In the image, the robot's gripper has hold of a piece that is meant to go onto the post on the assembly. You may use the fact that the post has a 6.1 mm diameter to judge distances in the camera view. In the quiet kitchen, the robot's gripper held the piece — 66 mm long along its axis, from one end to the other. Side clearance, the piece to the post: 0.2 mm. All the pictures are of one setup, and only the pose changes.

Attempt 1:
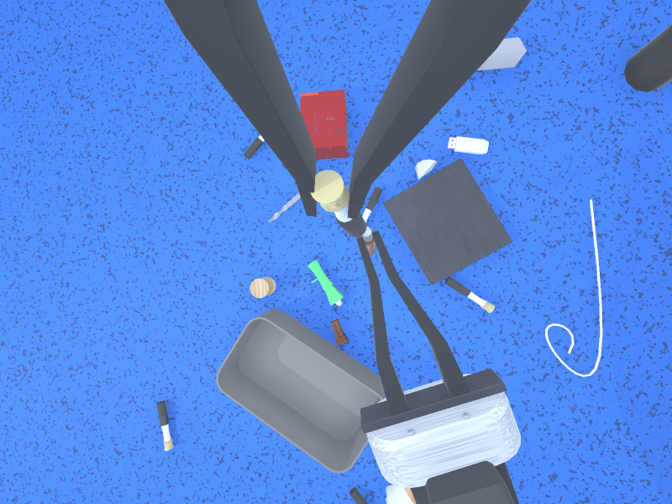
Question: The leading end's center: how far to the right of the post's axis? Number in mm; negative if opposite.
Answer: -5.0
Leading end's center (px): (356, 227)
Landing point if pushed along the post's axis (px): (357, 231)
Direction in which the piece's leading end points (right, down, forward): [0.24, 0.14, 0.96]

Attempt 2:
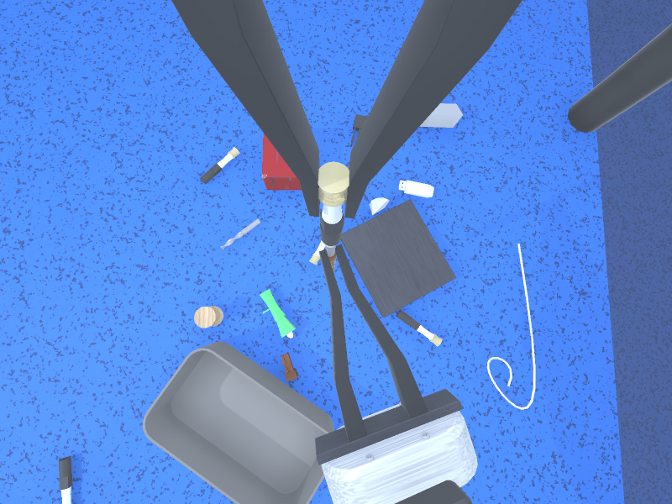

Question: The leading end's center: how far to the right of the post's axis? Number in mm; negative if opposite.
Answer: 0.1
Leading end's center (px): (331, 236)
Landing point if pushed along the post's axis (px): (330, 242)
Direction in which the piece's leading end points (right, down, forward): [-0.01, 0.27, 0.96]

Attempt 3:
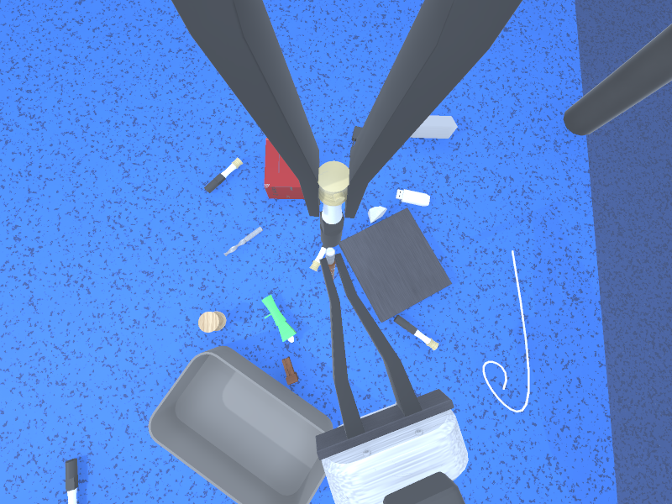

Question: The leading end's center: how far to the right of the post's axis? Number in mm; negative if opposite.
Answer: 0.0
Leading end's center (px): (330, 237)
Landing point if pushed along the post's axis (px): (330, 251)
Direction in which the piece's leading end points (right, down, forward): [-0.01, 0.28, 0.96]

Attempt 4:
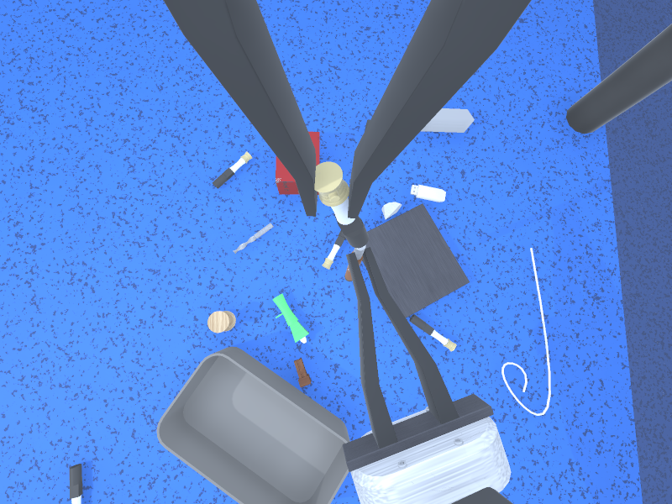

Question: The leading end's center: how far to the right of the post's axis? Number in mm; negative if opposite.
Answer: -2.5
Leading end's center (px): (358, 238)
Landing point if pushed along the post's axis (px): (356, 245)
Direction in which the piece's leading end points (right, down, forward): [0.26, 0.29, 0.92]

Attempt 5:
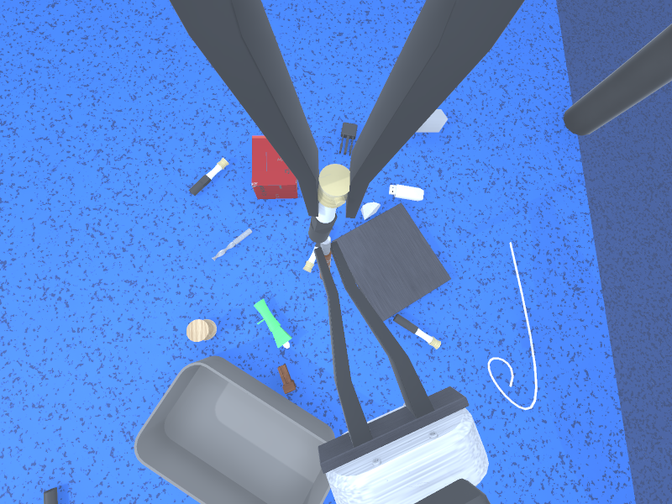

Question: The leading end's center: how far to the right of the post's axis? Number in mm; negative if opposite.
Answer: -4.0
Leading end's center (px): (318, 233)
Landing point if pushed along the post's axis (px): (318, 238)
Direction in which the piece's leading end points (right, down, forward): [-0.13, 0.23, 0.97]

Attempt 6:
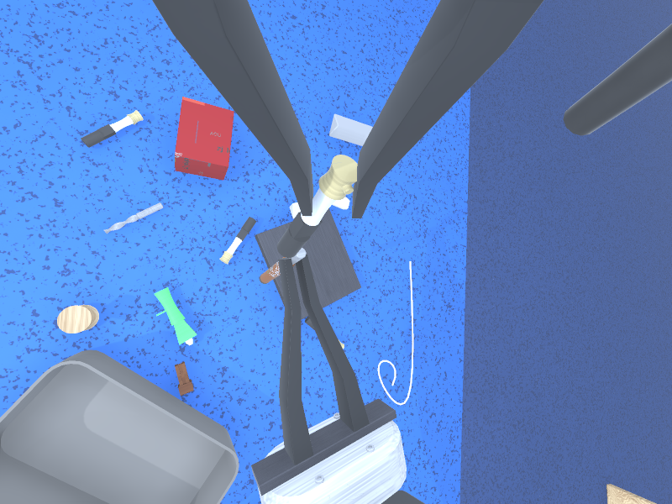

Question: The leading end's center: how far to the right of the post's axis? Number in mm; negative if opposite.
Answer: -8.8
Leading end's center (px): (287, 248)
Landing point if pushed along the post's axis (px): (285, 249)
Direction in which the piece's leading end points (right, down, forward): [-0.43, 0.43, 0.79]

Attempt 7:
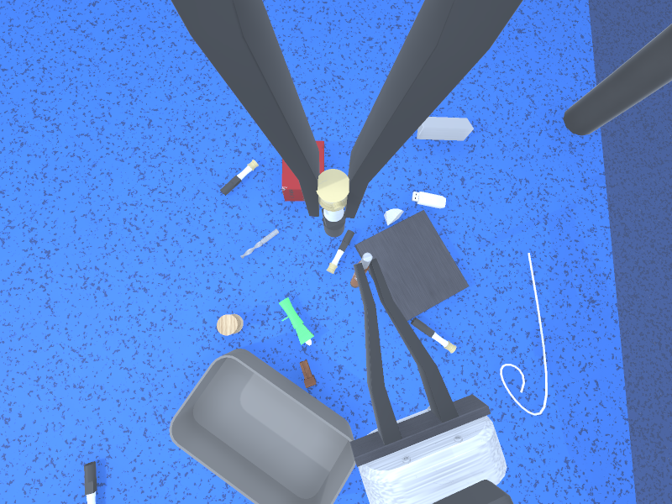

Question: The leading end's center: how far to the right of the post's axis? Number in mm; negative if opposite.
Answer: -23.3
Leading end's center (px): (334, 227)
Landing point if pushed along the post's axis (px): (333, 242)
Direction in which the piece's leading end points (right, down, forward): [0.02, 0.14, 0.99]
